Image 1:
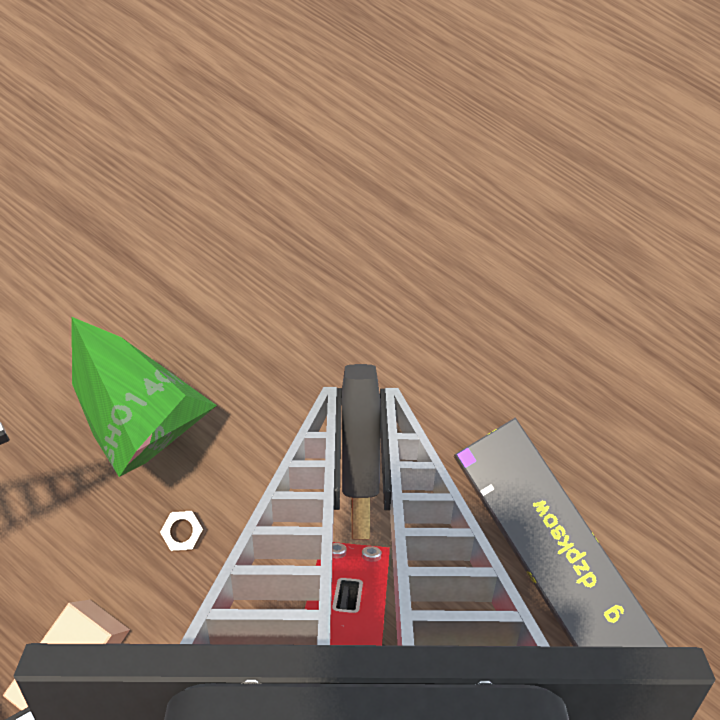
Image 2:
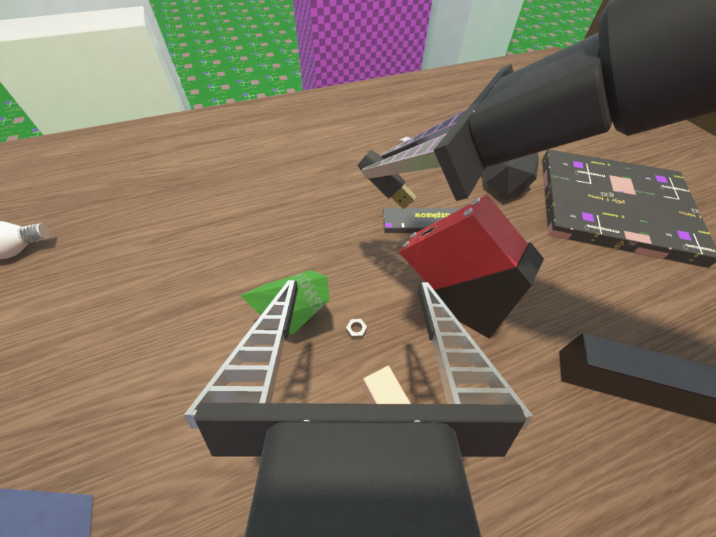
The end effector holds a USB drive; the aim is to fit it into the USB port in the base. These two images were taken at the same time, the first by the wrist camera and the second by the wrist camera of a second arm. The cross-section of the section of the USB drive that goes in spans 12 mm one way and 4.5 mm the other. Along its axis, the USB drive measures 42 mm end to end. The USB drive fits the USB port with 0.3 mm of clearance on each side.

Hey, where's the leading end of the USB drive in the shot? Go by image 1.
(360, 528)

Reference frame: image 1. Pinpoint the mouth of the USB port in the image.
(348, 594)

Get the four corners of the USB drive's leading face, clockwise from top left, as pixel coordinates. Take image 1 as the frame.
(351, 516), (368, 516), (369, 539), (351, 540)

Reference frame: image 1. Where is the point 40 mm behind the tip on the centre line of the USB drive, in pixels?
(360, 377)

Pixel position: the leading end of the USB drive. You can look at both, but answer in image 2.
(410, 203)

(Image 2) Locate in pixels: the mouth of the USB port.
(427, 231)

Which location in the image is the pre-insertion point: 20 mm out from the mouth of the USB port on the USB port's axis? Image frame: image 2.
(408, 209)

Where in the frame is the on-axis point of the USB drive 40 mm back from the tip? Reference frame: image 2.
(365, 159)

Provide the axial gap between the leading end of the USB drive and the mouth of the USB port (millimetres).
22.2 mm

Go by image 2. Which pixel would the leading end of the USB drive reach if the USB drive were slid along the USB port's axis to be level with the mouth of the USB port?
(431, 228)

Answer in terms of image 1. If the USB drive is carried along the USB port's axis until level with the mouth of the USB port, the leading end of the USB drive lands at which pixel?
(355, 601)

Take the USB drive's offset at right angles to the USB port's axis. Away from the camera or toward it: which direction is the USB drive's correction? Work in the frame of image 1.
Away from the camera.

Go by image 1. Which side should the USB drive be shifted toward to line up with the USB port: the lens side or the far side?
the far side

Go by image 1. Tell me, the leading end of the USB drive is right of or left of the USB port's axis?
right

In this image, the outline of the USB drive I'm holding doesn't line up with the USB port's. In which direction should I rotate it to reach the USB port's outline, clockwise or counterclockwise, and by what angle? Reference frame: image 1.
Clockwise, 6°.

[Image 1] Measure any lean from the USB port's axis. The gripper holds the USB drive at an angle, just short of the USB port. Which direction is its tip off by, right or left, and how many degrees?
Right, 3 degrees

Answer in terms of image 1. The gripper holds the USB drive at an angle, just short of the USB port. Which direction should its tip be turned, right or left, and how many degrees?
Left, 3 degrees

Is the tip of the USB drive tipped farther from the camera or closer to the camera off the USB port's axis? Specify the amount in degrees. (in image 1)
closer, 2°
